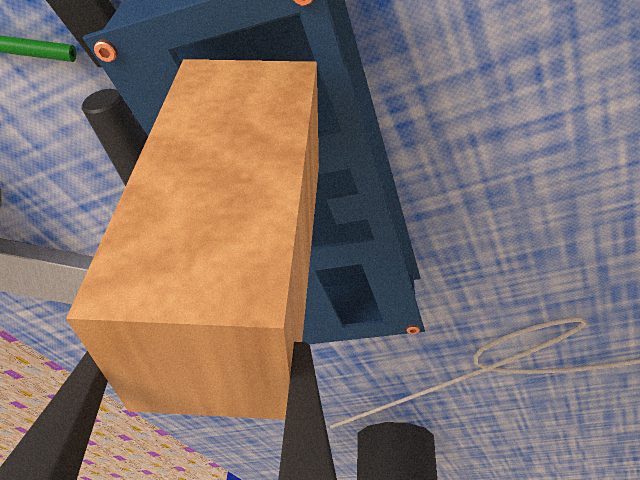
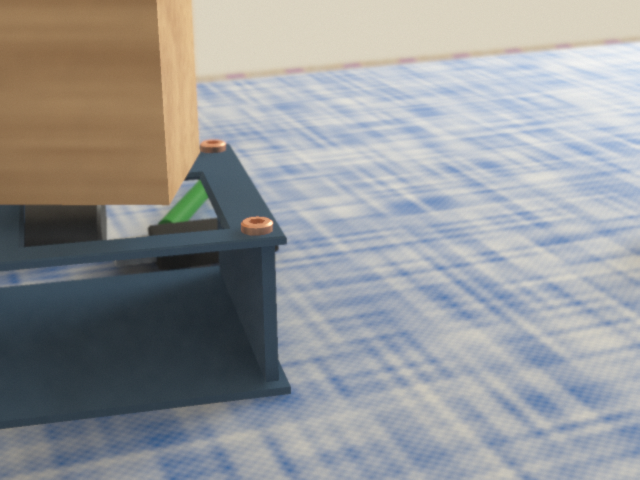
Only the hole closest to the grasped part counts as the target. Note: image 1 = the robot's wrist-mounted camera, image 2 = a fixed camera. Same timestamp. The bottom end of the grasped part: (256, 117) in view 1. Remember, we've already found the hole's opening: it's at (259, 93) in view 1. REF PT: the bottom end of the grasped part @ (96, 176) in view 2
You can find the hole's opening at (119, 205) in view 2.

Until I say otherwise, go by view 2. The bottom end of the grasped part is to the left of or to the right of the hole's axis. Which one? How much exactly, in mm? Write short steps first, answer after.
Tip at (96, 176), hole at (119, 205)
Gap along the axis ≈ 7.0 mm
Pushed straight in, it lands at (99, 205)
Its miss has a component of 19.8 px to the left
Scale that way ≈ 4.37 px/mm
Offset = 19.8 / 4.37 = 4.5 mm
Answer: left, 4.5 mm
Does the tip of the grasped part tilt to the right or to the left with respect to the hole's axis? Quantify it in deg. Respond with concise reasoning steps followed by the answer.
Tip at (96, 176)
30 mm back along its center line: (86, 47)
If it were straight, that would be at (86, 47)
The difference has a component of 0.0 px to the left
At about 4.58 px/mm, that's 0.0 / 4.58 = 0.0 mm
Its back end leans asin(0.0 / 30) = 0° that way
Answer: 0°
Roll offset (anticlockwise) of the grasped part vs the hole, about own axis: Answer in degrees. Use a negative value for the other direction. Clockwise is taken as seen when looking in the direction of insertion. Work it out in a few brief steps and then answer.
Across its tip, its midline runs from (9, 176) to (185, 176)
Matched to the hole, that would run from (4, 183) to (186, 169)
So it's rolled about 17° clockwise
Answer: -17
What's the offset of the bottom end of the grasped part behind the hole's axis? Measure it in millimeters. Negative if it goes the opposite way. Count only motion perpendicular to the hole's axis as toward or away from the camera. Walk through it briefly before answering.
View 2: tip at (96, 176), hole at (119, 205)
View 1: tip at (256, 117), hole at (259, 93)
Let g be the gap along the axis, d the offset away from view 2's camera, and s the offset to the right in view 2
s ≈ -4.5 mm
In view 2 it looks 7.2 mm out along the axis: 0.95 g + 0.31 d = 7.2
In view 1 it looks 0.9 mm across the axis (right is positive): -0.85 d - 0.53 s = 0.9
Solving: g = 7.0 mm, d = 1.7 mm
Answer: 1.7
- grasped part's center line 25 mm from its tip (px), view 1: (245, 165)
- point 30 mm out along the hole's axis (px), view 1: (245, 148)
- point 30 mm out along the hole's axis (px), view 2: (109, 78)
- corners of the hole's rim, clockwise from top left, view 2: (24, 186), (199, 172), (225, 227), (23, 245)
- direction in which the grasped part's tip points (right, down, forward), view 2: [0.01, 0.94, 0.34]
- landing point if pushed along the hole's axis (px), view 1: (259, 105)
